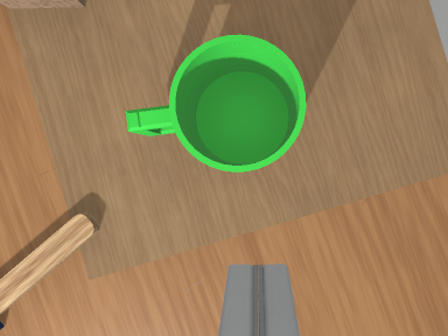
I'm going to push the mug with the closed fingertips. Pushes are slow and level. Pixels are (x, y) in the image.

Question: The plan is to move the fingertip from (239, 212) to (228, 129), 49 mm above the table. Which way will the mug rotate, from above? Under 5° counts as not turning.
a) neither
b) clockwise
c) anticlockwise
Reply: a
